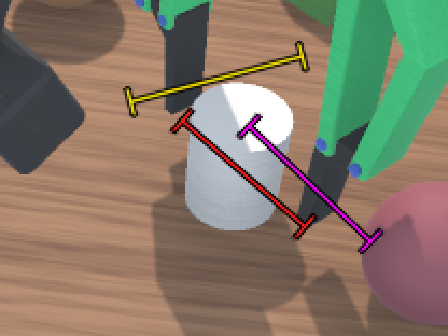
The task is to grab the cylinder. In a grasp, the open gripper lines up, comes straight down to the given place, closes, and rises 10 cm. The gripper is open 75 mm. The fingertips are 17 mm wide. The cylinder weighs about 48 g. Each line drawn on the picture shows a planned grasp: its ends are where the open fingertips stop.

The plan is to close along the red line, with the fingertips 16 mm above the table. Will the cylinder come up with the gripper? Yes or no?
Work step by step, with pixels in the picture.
Open fingertips: (182, 120) and (304, 226)
Way in: clear.
The fingers overlap it by 29 mm from their tips.
Width at the pads: 38 mm
Once gripped, the pads press on it head-on.
Weight: about 48 g
Center of mass: (236, 158), 1 mm horizontally from the middle of where it's gripped
The pads can hold that.
Answer: Yes
